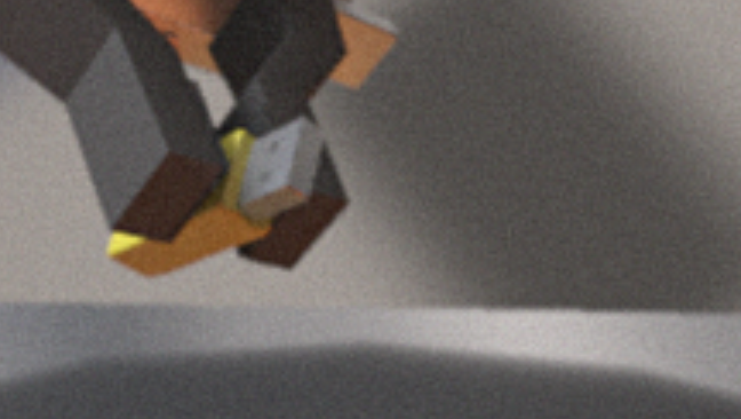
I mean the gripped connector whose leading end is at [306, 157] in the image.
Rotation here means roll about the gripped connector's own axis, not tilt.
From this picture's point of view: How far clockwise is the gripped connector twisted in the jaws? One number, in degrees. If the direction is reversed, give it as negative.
+16.6

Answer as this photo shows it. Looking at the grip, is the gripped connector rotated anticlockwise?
no

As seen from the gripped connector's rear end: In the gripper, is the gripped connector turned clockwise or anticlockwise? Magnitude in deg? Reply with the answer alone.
anticlockwise, 16.6°
